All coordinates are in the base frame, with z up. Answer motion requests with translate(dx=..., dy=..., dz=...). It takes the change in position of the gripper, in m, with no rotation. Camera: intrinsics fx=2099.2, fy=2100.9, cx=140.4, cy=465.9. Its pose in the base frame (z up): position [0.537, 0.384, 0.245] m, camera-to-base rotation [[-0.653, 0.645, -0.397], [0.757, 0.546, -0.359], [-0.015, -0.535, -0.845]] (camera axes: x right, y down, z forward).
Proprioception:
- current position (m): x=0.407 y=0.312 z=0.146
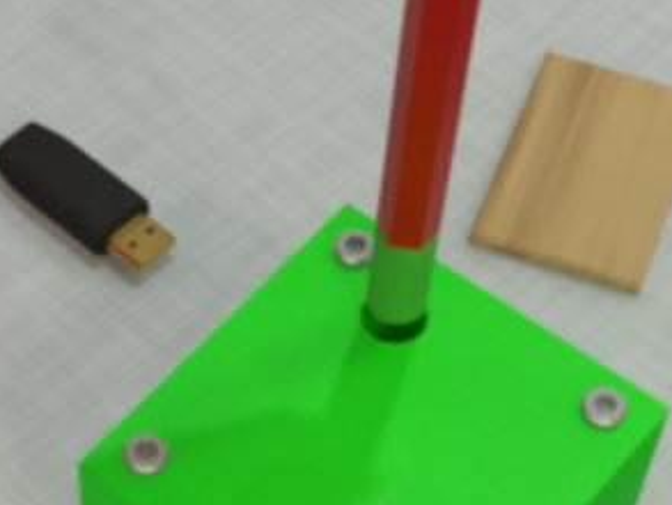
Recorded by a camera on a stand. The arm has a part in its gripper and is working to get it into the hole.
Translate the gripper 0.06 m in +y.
translate(dx=0.000, dy=0.060, dz=0.000)

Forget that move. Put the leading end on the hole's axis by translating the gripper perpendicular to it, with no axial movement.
translate(dx=0.000, dy=0.000, dz=0.000)
